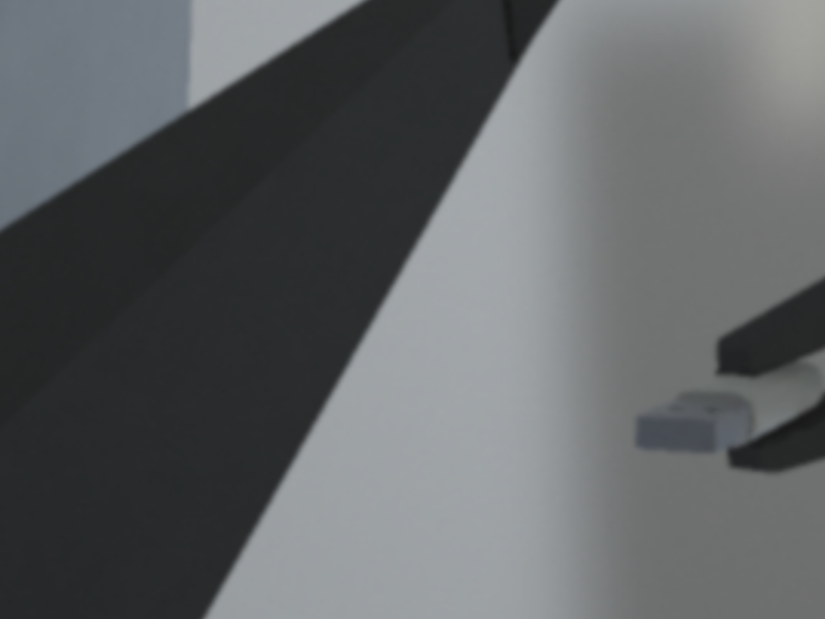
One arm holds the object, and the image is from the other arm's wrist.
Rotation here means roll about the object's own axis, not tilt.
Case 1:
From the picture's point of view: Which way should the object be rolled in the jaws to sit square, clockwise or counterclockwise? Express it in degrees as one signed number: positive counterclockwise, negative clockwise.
+6.4
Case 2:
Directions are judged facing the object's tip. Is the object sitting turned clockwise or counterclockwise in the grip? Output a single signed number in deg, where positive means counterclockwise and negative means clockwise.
-6.4
